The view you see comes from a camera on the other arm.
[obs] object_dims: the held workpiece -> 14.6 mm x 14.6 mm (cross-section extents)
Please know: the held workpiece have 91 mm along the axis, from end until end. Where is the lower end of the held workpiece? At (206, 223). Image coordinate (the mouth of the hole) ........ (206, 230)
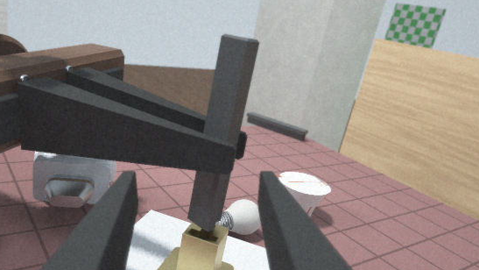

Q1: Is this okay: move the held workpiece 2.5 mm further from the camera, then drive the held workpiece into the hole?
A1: No. That move goes the wrong way. Swing the held workpiece's tail end 3 degrees nearer to the camera, pivoting on its tip. Twist it 25 degrees anticlockwise, as seen from its tail end. Shift the held workpiece 2.5 mm nearer to the camera. Then push it straight in.
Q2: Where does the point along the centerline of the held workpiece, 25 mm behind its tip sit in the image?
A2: (216, 178)
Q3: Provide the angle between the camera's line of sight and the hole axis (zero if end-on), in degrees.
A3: 59
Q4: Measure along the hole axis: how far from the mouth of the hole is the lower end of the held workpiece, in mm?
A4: 2.7 mm
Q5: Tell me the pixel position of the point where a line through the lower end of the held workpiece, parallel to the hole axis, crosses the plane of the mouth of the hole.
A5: (206, 227)
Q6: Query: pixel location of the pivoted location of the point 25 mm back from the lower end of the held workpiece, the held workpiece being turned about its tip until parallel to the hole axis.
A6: (215, 179)
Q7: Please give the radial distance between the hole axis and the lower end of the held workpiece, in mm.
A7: 2.6
